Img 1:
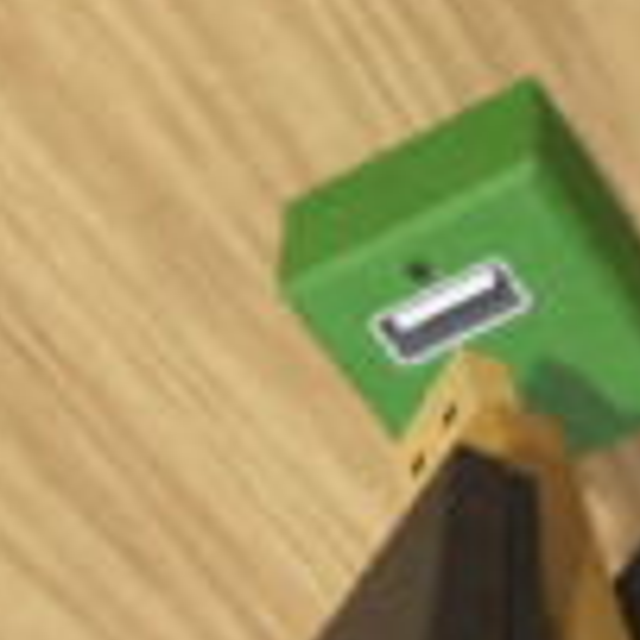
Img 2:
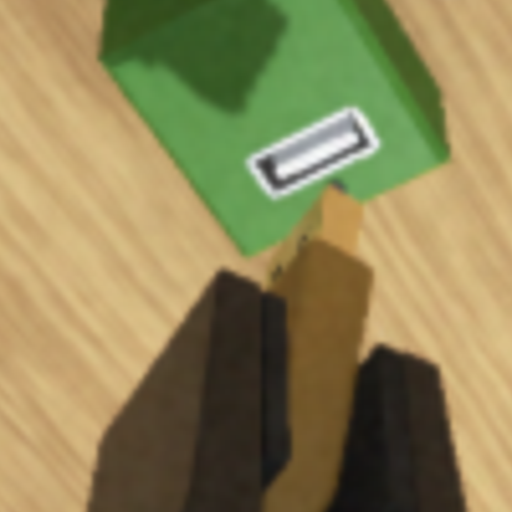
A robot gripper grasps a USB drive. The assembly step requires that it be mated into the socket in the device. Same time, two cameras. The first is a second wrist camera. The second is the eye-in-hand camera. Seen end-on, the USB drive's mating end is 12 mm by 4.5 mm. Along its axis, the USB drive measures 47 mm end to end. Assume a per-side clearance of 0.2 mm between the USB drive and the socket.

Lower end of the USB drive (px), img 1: (447, 410)
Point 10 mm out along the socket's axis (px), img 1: (448, 379)
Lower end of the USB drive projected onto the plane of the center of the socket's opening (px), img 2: (313, 153)
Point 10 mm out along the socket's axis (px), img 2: (315, 207)
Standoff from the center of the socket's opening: 14.4 mm
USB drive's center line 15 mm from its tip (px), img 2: (295, 327)

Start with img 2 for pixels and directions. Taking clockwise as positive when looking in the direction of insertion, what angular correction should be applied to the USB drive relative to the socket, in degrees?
30°

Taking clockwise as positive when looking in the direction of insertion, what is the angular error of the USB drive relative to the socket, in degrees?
-30°

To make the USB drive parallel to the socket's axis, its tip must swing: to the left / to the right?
Left
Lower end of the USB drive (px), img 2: (316, 232)
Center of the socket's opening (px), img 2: (313, 153)
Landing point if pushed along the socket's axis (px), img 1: (449, 312)

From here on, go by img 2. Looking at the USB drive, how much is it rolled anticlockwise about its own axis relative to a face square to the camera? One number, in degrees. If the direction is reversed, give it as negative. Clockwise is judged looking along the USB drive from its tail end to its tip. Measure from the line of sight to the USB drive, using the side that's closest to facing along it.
-21
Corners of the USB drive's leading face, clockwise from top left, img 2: (328, 182), (366, 204), (305, 280), (268, 259)
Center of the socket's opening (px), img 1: (449, 313)

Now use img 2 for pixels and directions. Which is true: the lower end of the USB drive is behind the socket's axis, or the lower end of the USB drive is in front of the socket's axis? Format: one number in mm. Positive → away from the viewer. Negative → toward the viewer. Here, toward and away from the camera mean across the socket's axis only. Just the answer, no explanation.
0.0
